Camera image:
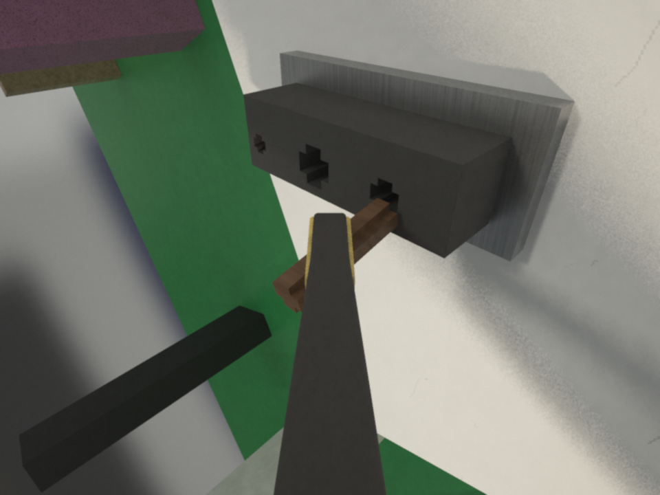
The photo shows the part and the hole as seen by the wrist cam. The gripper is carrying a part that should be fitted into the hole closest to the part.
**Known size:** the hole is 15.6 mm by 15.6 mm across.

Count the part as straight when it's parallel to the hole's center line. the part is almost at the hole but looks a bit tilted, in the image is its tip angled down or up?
its tip is angled up.
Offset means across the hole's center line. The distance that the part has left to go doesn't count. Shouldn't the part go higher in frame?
Yes
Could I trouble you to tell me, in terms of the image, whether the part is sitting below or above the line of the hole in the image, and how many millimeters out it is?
Below, 6.6 mm
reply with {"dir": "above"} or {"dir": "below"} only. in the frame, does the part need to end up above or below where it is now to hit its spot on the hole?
{"dir": "above"}
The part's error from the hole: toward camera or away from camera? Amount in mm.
Away from camera, 2.9 mm.
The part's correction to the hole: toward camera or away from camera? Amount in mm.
Toward camera, 2.9 mm.
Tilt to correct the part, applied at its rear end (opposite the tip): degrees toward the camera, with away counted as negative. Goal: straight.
8°
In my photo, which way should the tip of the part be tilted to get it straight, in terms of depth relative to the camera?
Away from the camera
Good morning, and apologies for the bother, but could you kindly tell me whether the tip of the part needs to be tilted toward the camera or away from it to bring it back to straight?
Away
